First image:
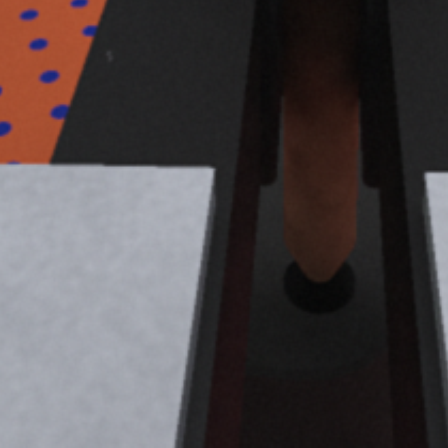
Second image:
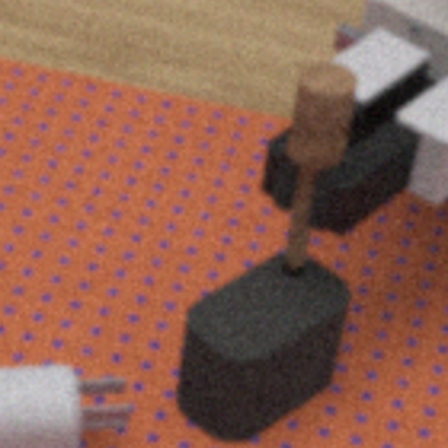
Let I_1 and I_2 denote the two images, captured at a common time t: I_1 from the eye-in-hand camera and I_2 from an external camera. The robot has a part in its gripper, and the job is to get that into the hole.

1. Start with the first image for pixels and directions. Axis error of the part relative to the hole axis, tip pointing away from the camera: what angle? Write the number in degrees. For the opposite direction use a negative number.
0
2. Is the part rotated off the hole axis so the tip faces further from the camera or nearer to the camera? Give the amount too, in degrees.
0°
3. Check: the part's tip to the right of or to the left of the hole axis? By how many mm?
0 mm
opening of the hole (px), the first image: (319, 281)
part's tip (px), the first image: (319, 269)
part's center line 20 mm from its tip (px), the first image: (320, 119)
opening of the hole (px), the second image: (292, 270)
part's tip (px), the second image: (293, 265)
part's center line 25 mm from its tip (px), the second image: (303, 210)
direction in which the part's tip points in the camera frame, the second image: [-0.05, 0.72, 0.70]
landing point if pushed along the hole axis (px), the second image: (292, 270)
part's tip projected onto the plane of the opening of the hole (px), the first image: (319, 282)
